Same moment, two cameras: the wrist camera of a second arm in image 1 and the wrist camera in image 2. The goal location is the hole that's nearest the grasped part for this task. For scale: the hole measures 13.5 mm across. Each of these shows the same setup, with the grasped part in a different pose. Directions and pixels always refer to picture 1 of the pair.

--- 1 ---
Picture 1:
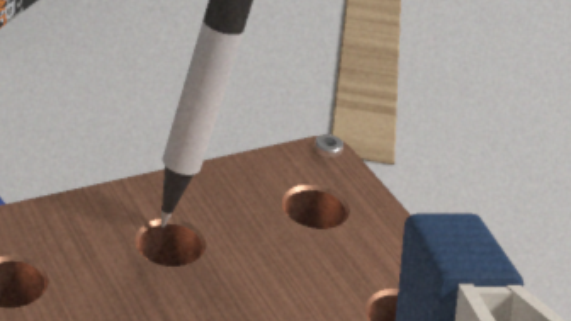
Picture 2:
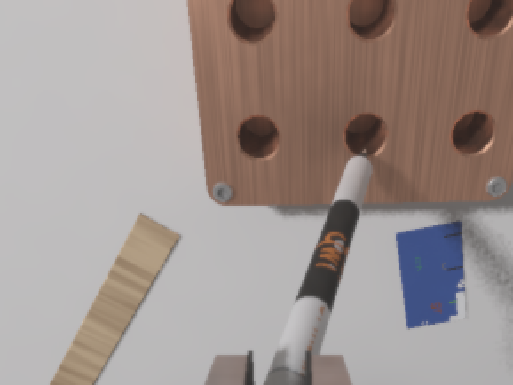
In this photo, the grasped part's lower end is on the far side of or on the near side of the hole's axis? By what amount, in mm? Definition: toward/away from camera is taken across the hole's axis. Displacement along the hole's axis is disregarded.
4 mm to the far side

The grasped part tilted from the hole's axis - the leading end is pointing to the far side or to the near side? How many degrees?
7.5 degrees to the near side

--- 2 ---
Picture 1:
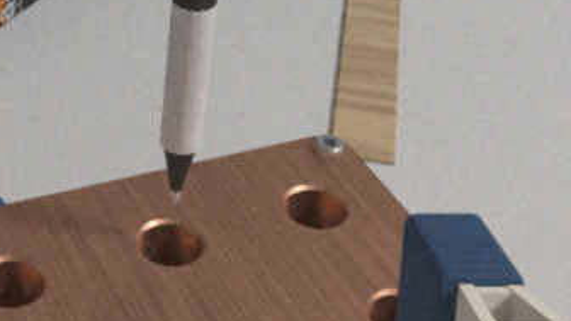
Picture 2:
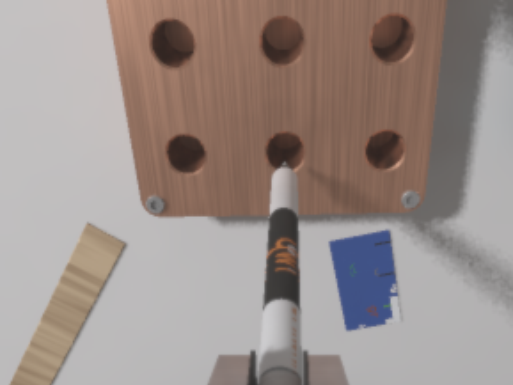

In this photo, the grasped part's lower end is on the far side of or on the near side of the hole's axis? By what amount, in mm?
0 mm

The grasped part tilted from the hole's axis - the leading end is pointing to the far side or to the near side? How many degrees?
0.0 degrees

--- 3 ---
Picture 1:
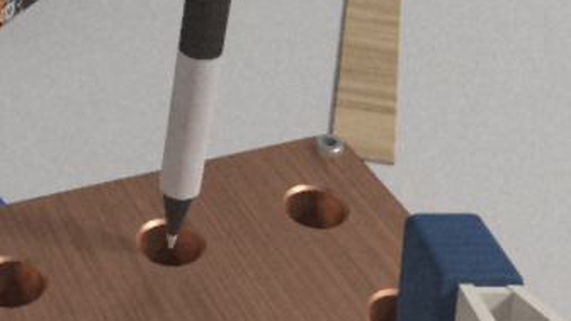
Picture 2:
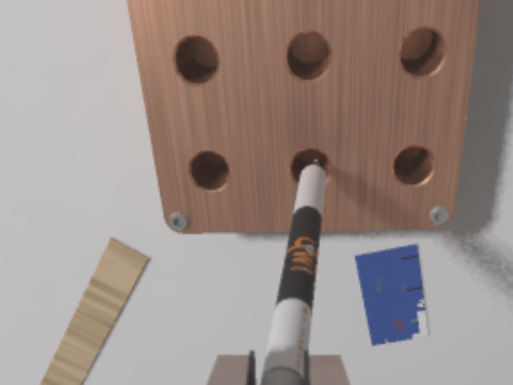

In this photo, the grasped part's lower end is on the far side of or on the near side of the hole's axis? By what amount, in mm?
4 mm to the near side

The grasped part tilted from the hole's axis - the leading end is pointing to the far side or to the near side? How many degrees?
1.4 degrees to the near side

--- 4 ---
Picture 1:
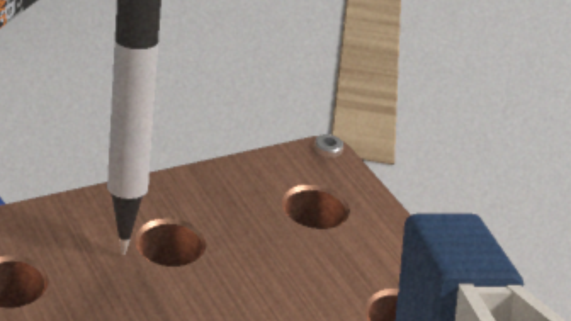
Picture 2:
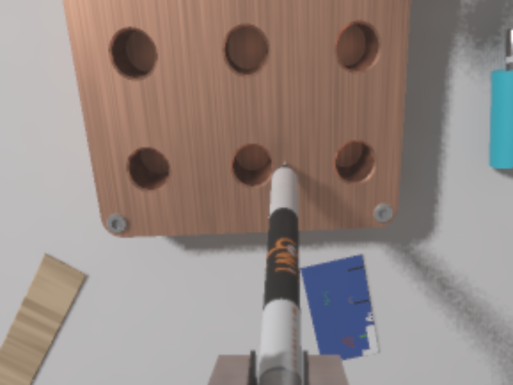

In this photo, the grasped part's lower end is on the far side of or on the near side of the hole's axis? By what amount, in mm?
6 mm to the near side

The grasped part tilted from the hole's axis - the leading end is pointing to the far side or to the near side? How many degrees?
8.1 degrees to the near side

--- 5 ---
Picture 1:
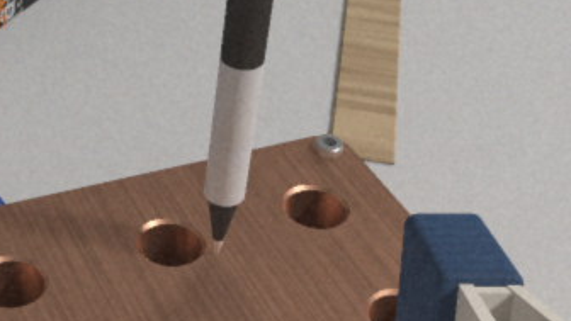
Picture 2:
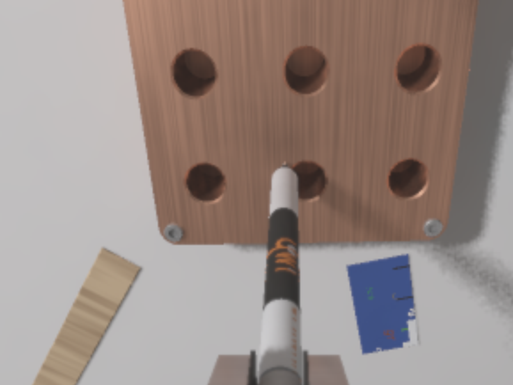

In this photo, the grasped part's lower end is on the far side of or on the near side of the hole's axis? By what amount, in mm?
3 mm to the near side

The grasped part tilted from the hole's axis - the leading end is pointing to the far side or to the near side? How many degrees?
0.0 degrees
